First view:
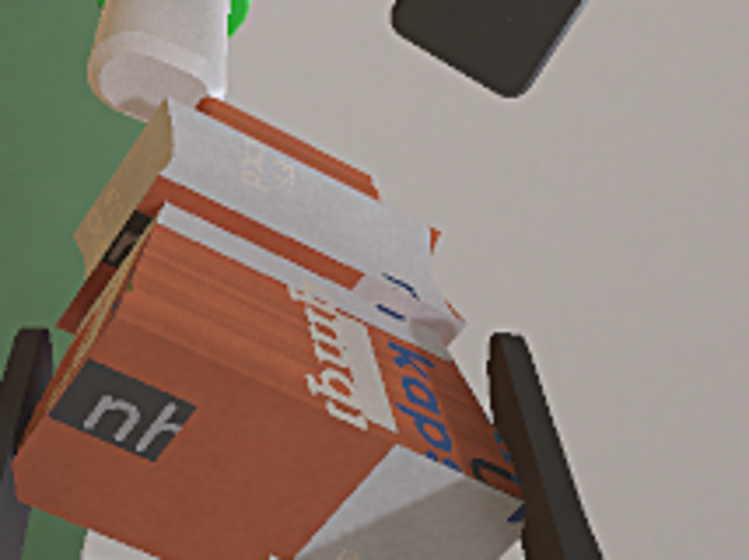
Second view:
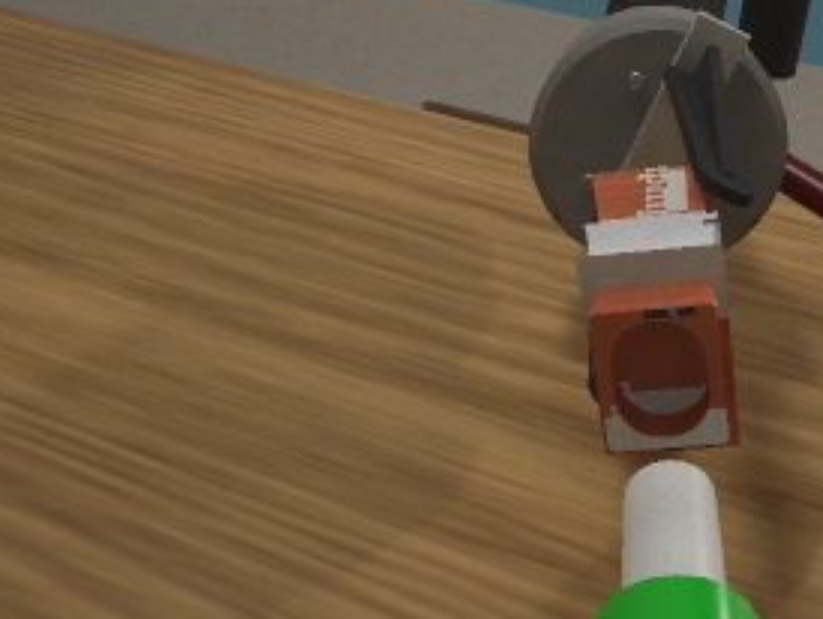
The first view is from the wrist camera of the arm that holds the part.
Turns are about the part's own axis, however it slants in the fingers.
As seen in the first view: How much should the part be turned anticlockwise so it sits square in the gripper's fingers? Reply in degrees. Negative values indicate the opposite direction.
+32
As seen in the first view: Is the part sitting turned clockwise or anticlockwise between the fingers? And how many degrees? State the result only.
32° clockwise
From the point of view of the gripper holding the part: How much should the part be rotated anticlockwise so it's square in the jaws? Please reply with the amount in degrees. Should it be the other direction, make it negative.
+32
